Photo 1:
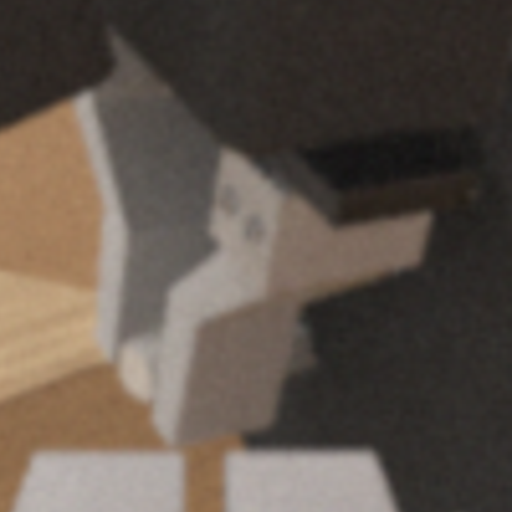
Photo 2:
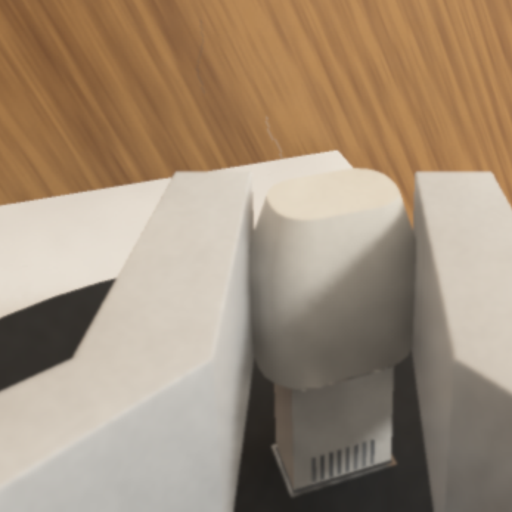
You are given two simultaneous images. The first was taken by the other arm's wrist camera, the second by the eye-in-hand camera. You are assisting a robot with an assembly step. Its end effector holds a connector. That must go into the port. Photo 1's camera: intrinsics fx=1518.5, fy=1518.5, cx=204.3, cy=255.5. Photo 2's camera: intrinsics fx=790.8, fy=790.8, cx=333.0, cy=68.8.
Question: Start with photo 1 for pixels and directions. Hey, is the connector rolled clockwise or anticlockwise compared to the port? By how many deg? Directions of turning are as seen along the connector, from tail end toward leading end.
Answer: 0.0 degrees
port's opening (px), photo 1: (296, 338)
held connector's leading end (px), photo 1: (295, 338)
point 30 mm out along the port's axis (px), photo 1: (155, 368)
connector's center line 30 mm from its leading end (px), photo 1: (154, 369)
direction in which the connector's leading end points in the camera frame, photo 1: [0.88, -0.16, 0.44]
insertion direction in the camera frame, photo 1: [0.88, -0.16, 0.44]
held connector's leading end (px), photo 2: (332, 454)
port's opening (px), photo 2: (333, 455)
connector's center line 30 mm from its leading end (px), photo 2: (333, 227)
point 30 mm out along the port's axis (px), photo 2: (333, 228)
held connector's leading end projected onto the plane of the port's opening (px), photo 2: (332, 455)
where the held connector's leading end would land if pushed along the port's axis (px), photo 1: (296, 338)
